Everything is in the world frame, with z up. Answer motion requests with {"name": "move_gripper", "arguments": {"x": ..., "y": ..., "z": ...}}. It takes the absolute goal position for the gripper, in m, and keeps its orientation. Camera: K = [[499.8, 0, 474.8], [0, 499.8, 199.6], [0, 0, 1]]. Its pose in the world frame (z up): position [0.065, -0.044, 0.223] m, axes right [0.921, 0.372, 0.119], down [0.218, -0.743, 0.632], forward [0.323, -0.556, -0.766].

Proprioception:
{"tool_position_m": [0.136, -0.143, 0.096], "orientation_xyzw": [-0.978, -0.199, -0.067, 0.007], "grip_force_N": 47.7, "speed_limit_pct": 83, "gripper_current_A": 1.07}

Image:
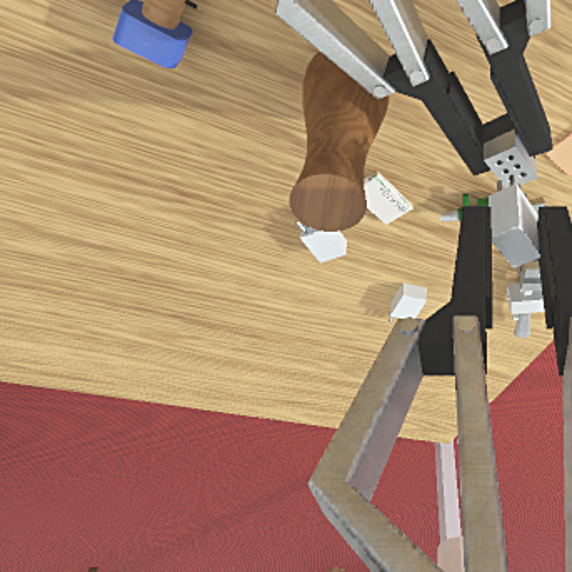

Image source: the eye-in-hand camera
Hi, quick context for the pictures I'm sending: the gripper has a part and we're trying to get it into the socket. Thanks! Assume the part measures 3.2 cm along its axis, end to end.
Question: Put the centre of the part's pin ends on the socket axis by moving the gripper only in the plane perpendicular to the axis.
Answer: {"name": "move_gripper", "arguments": {"x": 0.136, "y": -0.143, "z": 0.096}}
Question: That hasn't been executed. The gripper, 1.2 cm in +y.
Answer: {"name": "move_gripper", "arguments": {"x": 0.136, "y": -0.131, "z": 0.096}}
